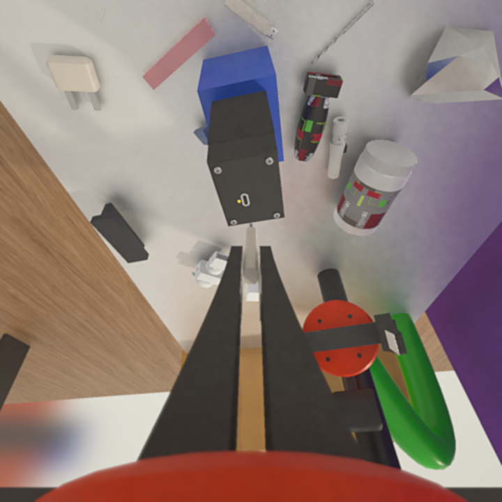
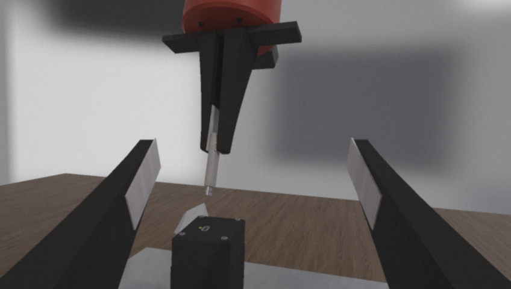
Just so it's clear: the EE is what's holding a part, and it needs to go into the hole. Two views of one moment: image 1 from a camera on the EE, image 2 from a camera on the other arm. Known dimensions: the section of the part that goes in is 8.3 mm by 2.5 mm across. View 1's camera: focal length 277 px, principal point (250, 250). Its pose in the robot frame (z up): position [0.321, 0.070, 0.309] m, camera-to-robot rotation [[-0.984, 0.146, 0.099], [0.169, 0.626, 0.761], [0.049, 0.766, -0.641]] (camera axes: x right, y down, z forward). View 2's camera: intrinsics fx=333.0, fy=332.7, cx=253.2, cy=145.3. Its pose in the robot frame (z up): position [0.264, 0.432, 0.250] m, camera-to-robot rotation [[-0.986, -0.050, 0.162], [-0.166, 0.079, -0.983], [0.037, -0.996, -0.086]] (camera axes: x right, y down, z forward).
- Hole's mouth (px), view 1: (245, 200)
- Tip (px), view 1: (250, 229)
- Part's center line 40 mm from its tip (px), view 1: (250, 265)
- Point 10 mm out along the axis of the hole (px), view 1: (245, 209)
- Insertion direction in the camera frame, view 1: [-0.05, -0.77, 0.64]
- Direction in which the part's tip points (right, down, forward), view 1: [0.00, -0.52, 0.85]
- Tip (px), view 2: (208, 195)
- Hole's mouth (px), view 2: (205, 228)
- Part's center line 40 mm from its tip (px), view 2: (215, 145)
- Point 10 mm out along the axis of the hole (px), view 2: (205, 216)
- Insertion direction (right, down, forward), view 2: [-0.04, 1.00, 0.09]
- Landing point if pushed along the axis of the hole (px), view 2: (207, 229)
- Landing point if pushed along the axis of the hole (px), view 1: (249, 201)

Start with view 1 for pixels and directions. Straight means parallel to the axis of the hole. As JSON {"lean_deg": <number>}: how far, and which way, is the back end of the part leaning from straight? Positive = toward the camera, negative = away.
{"lean_deg": 19}

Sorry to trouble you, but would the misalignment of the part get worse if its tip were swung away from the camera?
Yes

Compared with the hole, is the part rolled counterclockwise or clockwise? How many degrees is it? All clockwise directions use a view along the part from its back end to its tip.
Clockwise, 8°

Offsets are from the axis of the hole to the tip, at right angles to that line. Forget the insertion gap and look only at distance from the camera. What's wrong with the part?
Too far from the camera.

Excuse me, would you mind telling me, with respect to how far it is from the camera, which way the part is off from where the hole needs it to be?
Too far from the camera

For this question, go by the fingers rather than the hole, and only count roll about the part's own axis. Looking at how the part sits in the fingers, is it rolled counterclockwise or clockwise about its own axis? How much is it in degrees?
Counterclockwise, 2°

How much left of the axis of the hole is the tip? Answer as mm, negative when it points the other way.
-2.5

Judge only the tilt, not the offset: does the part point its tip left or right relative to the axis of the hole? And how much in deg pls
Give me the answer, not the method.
Right, 2°
